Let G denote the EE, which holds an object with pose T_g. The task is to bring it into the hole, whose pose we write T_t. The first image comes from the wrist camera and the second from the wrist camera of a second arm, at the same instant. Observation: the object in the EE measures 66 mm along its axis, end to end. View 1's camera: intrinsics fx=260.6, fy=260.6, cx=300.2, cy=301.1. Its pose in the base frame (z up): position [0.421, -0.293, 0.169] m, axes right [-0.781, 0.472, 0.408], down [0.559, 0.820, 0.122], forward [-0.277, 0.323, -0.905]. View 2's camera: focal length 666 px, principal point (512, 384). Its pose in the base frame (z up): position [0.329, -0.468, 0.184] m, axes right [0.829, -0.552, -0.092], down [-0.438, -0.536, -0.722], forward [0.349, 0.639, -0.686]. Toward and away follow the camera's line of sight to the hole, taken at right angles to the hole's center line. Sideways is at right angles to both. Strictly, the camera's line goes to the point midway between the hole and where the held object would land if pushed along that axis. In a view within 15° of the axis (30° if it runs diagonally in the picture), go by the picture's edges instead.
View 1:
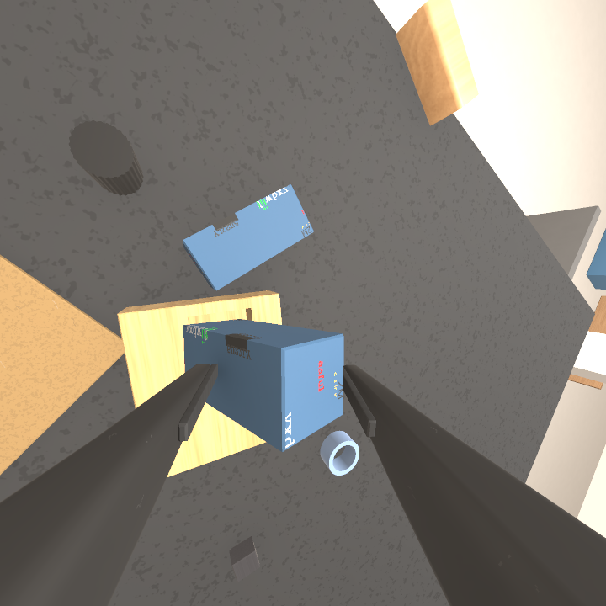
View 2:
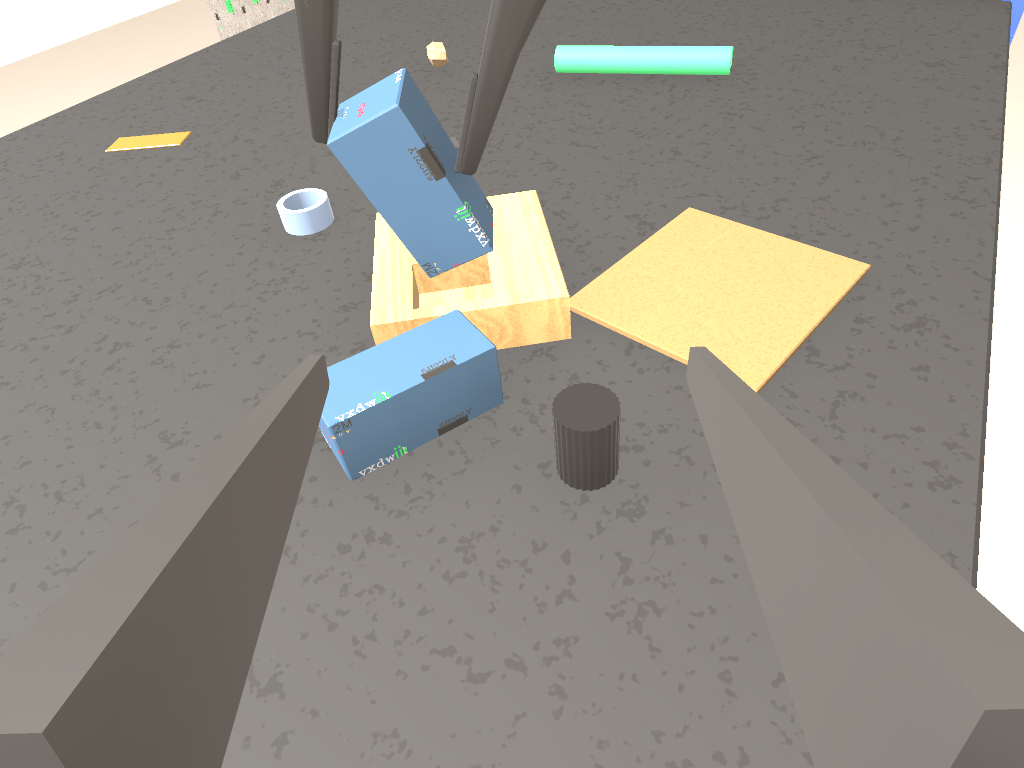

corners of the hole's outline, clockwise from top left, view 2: (412, 264), (487, 253), (494, 297), (413, 309)
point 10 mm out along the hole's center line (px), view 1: (227, 346)
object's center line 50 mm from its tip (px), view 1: (283, 374)
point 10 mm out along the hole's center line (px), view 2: (448, 260)
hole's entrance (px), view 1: (224, 341)
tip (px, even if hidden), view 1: (214, 351)
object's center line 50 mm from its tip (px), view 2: (392, 141)
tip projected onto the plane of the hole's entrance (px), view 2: (468, 279)
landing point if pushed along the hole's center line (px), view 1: (210, 341)

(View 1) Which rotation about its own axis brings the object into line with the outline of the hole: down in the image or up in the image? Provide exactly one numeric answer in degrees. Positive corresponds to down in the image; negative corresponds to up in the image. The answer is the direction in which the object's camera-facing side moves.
7

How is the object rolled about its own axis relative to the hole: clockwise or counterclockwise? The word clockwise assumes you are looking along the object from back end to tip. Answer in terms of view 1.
clockwise

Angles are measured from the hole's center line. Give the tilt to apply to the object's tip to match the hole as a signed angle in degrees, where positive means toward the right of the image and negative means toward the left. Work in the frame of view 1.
+22°
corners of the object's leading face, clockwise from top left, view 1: (184, 326), (238, 320), (239, 372), (186, 387)
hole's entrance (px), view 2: (451, 280)
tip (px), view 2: (462, 243)
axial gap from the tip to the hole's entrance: 17.6 mm

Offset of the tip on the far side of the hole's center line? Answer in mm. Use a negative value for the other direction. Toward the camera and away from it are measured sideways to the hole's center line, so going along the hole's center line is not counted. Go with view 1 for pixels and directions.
-3.4
